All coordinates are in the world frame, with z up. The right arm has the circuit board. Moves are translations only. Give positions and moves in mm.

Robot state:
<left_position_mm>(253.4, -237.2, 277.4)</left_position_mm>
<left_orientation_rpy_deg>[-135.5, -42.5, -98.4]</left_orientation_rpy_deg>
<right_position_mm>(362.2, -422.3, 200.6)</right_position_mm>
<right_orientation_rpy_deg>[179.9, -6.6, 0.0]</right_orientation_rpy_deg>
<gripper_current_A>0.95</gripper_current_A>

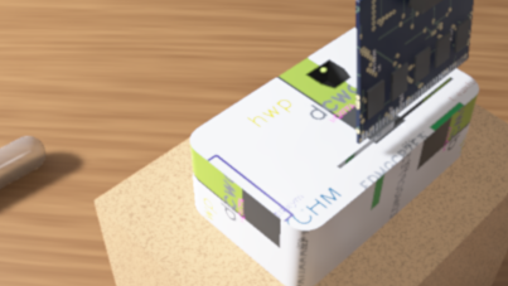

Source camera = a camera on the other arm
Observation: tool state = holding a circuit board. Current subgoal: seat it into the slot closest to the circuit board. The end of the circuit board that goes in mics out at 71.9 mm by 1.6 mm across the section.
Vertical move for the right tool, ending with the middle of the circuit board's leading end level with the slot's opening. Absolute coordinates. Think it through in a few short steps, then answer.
Now at (362.2, -422.3, 200.6)
Move by (0.0, 0.0, -5.0)
x: 362.2 + 0.0 = 362.2
y: -422.3 + 0.0 = -422.3
z: 200.6 - 5.0 = 195.6
So: (362.2, -422.3, 195.6)
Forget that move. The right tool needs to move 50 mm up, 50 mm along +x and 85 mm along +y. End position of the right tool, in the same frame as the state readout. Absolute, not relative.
(412.2, -337.3, 250.6)
